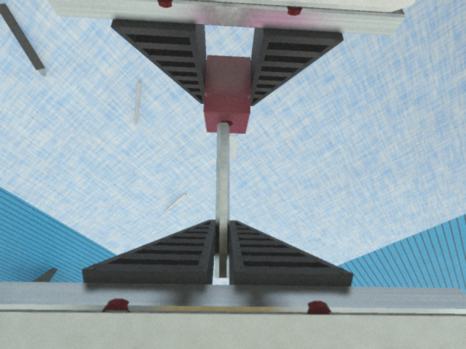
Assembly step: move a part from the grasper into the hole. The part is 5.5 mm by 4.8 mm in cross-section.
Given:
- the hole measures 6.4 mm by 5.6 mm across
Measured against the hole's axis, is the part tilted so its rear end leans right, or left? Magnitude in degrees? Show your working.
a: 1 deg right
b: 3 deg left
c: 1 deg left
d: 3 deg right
Tip at [223, 124]
50 mm back along its center line: [222, 244]
If it were straight, that would be at [218, 244]
The difference has a component of 3.6 px right
At about 2.68 px/mm, that's 3.6 / 2.68 = 1.3 mm
Its rear end leans asin(1.3 / 50) = 1° that way, so its tip points left
Final answer: a
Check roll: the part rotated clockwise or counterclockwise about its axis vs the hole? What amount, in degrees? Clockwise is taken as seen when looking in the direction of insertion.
Can't tell exactly from this view: somewhere between 21 deg clockwise and 17 deg counterclockwise. I'd look again from closer, or from another side.
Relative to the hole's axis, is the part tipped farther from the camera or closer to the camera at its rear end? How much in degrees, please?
0 deg
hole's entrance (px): [226, 124]
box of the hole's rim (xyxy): [219, 121, 233, 127]
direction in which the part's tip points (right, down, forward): [-0.01, -0.96, 0.27]
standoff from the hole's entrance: 1.5 mm
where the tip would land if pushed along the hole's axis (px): [223, 121]
